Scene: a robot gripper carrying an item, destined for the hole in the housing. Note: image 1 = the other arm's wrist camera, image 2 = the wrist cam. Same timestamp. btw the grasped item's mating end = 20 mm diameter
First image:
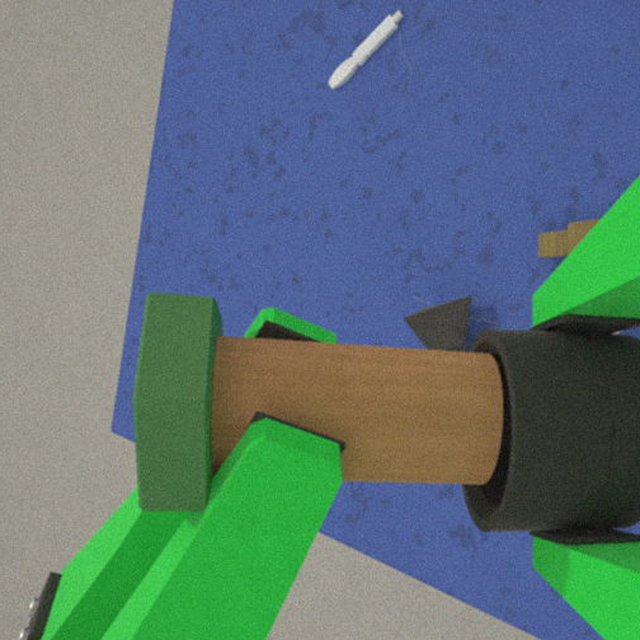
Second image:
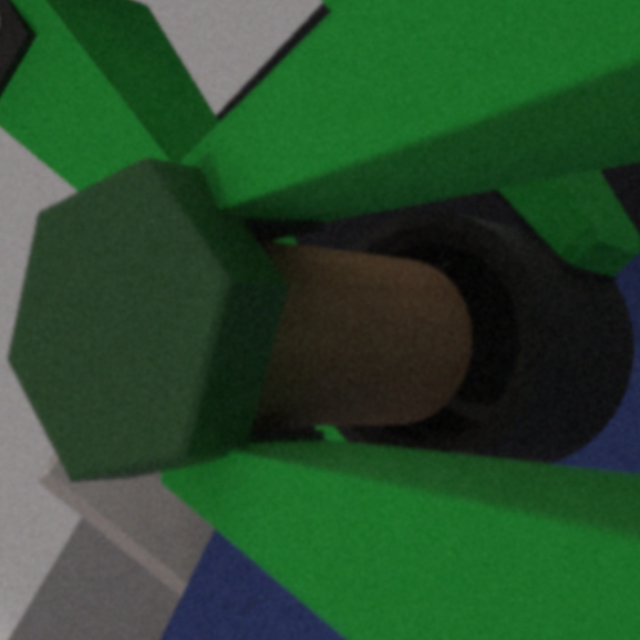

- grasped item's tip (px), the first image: [482, 419]
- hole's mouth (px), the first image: [482, 430]
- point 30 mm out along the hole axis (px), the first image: [285, 429]
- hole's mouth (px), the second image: [415, 341]
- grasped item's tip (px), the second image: [396, 342]
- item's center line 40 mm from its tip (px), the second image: [160, 328]
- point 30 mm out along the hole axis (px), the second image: [253, 324]
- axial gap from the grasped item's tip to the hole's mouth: 0.5 mm
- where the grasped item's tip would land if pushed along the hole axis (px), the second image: [398, 342]
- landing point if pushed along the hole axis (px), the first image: [485, 419]

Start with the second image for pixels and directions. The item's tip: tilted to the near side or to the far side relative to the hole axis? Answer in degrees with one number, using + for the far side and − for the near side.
-1.1

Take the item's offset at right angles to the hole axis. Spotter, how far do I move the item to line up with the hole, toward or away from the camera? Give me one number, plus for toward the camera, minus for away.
+2.3 mm

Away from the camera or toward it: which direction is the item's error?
Away from the camera.
